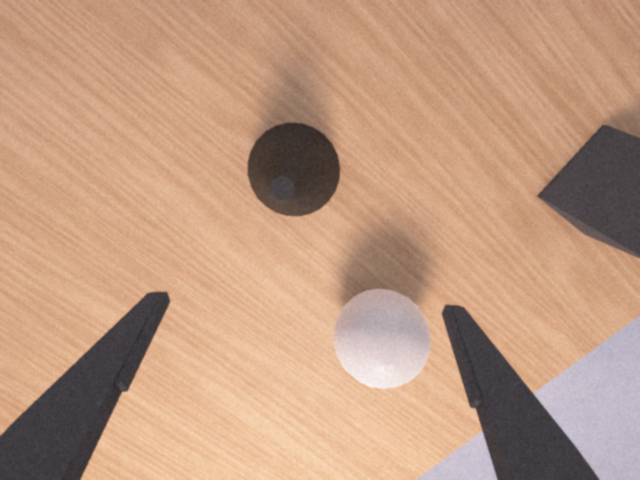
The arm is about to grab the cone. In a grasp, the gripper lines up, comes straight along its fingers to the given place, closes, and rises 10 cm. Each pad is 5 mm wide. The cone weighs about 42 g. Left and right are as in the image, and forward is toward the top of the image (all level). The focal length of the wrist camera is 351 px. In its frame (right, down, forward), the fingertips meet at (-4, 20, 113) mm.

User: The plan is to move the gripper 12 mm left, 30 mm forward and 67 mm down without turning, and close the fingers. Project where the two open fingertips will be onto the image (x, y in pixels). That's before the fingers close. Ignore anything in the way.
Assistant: (195, 173) and (380, 181)

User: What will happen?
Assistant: It's held firmly, and lifts cleanly.

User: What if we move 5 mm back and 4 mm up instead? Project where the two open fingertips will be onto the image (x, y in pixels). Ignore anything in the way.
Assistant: (167, 315) and (444, 328)

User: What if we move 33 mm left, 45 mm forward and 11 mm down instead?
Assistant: (61, 147) and (341, 160)

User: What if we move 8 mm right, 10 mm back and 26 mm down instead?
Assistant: (219, 288) and (438, 298)

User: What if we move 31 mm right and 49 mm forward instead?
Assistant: (256, 139) and (574, 153)

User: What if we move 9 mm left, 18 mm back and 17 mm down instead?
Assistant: (172, 315) and (400, 326)

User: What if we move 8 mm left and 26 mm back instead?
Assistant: (157, 364) and (411, 375)
